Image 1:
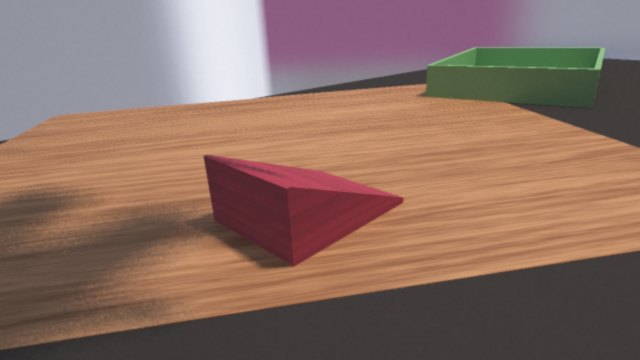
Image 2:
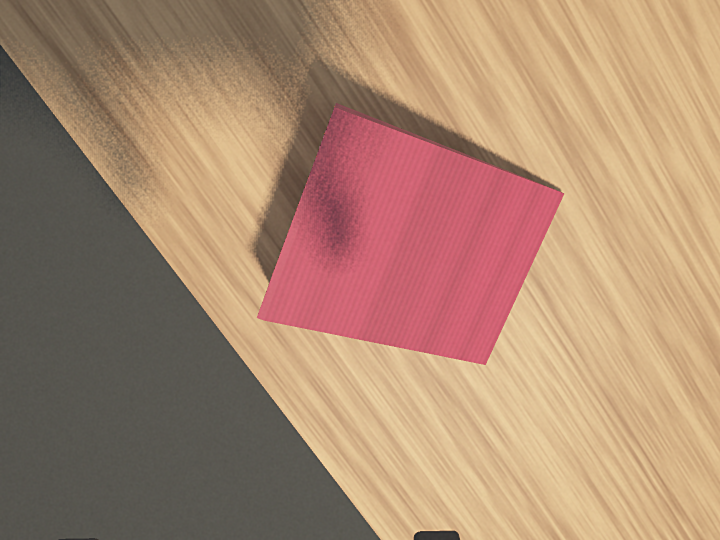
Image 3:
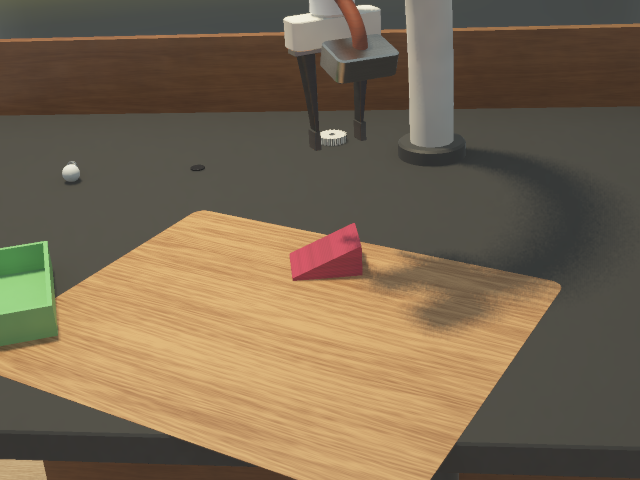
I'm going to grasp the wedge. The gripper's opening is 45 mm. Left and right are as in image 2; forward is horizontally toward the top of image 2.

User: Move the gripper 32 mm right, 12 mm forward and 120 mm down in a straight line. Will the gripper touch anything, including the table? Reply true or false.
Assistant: true
